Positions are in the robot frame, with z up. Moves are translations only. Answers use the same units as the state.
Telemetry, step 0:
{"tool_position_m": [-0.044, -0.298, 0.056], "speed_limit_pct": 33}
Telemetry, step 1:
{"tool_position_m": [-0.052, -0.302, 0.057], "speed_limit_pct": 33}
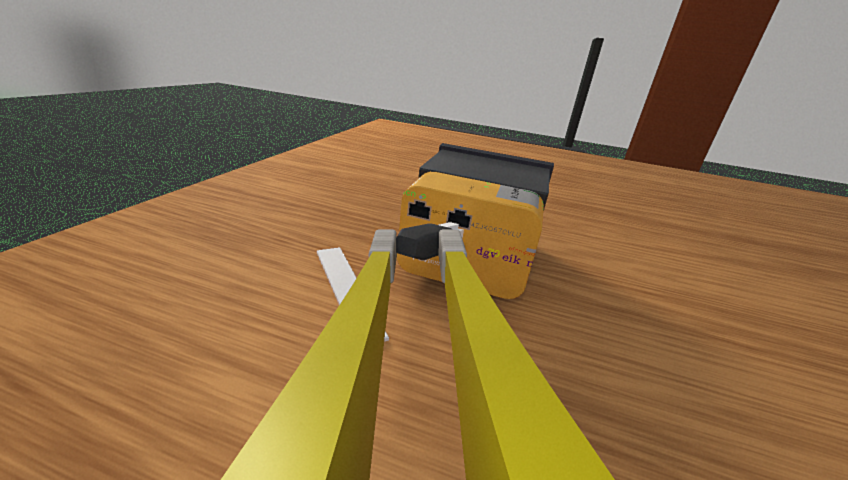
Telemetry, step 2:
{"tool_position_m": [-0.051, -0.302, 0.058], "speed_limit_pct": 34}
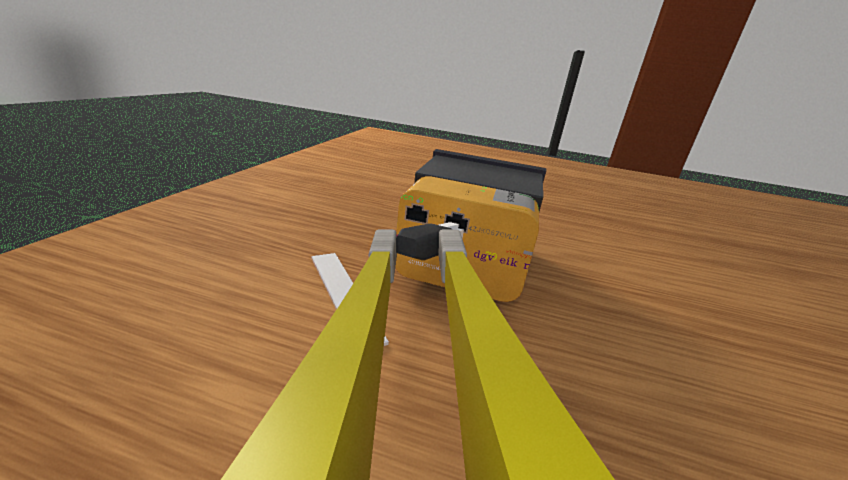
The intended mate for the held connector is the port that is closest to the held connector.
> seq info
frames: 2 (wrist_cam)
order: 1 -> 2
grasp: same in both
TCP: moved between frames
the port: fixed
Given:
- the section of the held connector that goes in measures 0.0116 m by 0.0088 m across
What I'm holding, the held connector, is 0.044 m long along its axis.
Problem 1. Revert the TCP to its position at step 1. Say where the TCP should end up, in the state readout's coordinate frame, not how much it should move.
[-0.052, -0.302, 0.057]
